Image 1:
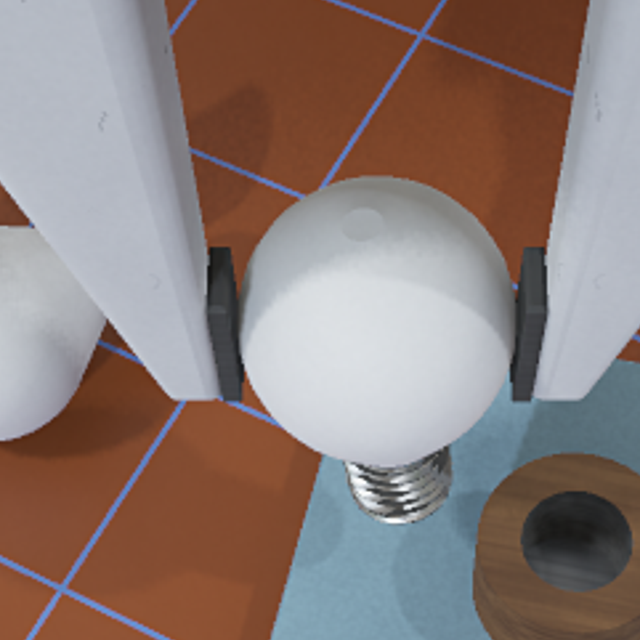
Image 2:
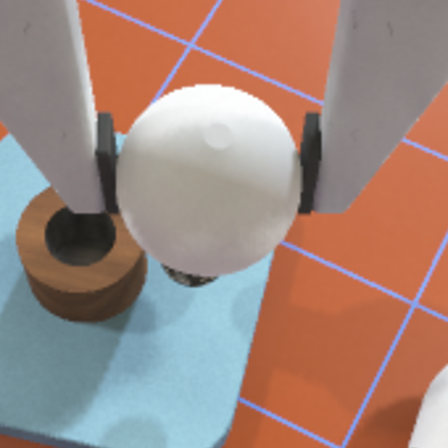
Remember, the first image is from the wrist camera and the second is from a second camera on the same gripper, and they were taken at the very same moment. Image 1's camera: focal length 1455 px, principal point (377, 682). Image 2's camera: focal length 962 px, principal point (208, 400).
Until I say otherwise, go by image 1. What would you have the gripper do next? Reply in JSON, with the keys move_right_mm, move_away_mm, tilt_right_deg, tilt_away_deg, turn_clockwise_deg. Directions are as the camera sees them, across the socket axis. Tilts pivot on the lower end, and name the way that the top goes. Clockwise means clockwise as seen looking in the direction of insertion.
{"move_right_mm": 20.5, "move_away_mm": -3.3, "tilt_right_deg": 5, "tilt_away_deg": -5, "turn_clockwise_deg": 0}
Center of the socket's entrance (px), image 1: (576, 540)
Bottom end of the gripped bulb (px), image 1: (400, 482)
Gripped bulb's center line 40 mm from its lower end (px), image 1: (363, 232)
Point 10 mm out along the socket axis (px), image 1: (586, 499)
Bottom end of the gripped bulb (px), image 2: (192, 256)
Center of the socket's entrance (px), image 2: (80, 234)
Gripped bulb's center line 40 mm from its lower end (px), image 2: (217, 139)
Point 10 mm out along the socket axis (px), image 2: (73, 204)
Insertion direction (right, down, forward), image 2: [-0.02, 0.33, 0.94]
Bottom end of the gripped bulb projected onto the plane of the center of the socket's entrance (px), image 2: (192, 265)
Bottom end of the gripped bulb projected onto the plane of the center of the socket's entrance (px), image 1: (401, 495)
